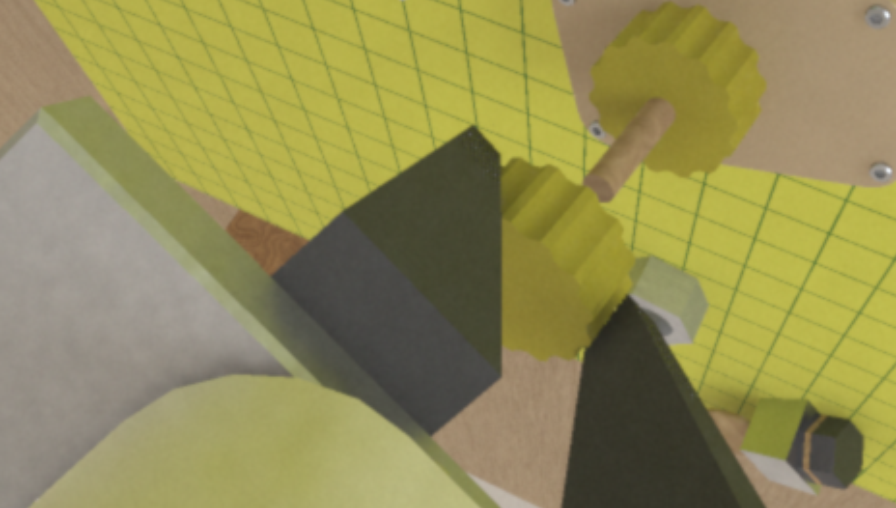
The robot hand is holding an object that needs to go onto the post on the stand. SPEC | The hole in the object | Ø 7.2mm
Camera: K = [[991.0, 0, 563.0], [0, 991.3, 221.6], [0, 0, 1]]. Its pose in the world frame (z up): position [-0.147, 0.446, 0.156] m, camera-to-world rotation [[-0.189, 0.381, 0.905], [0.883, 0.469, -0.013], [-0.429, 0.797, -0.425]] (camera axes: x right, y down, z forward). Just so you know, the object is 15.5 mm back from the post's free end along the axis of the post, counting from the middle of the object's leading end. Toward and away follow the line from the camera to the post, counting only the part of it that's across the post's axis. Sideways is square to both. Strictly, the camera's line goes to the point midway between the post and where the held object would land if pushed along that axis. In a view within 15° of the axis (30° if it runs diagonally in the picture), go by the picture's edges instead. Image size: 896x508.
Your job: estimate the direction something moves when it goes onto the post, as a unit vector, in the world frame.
[0.22, 0.15, -0.97]
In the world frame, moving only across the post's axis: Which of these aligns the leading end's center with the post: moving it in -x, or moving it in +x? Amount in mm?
0.0 mm
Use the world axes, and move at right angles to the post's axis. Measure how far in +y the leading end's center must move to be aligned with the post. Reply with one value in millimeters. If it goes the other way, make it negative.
1.3
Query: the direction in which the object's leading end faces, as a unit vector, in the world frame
[0.22, 0.16, -0.96]
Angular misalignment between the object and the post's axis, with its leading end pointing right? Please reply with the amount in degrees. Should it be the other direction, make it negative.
1
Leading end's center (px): [551, 235]
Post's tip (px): [597, 189]
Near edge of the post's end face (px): [605, 180]
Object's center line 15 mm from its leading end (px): [507, 288]
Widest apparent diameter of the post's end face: 36 px
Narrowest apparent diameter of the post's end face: 23 px
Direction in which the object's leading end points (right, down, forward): [0.51, -0.61, 0.61]
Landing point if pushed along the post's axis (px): [592, 185]
